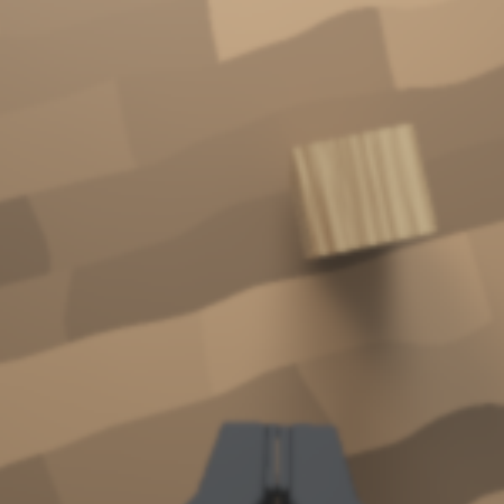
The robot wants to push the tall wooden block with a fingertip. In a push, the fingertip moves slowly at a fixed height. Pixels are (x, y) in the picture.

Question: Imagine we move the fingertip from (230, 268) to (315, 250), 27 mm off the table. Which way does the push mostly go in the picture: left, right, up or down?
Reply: right

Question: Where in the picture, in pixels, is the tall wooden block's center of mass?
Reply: (349, 202)

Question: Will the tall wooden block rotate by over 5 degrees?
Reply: Yes
